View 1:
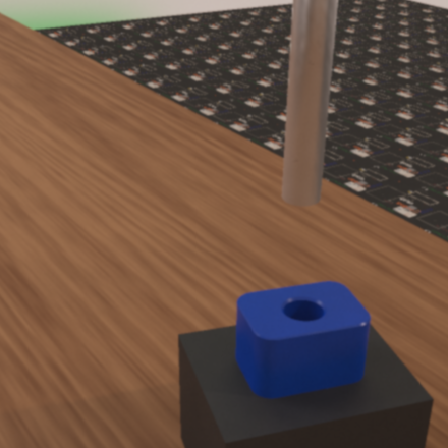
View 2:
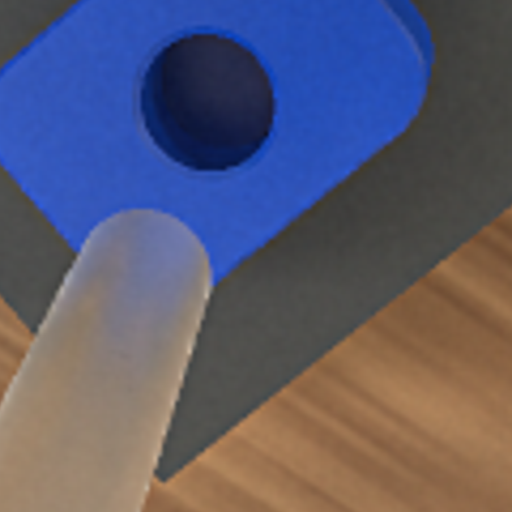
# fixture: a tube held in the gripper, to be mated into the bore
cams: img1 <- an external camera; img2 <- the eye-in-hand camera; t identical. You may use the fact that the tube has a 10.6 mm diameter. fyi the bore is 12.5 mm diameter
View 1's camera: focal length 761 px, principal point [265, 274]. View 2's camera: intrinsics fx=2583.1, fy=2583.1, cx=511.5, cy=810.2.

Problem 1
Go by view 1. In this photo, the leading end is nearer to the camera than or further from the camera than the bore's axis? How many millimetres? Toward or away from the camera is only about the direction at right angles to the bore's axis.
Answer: Nearer, 7.7 mm
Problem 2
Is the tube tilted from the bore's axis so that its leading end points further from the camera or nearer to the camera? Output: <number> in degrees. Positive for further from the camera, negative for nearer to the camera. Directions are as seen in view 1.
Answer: +4
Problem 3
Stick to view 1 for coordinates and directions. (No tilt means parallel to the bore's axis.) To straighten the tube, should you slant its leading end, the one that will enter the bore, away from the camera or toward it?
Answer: toward
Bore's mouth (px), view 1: [303, 308]
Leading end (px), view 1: [301, 196]
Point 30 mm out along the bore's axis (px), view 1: [309, 220]
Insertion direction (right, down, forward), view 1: [-0.03, 0.87, 0.49]
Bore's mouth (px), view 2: [206, 104]
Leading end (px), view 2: [144, 275]
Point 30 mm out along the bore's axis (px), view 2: [166, 151]
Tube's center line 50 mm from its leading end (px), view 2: [62, 475]
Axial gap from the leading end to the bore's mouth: 40.6 mm
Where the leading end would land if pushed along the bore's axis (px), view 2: [201, 193]
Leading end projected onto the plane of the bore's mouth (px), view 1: [293, 321]
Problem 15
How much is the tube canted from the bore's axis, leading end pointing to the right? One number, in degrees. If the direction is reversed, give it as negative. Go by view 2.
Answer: -1
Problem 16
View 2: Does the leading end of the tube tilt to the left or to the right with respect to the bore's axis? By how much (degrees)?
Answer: Left, 1 deg
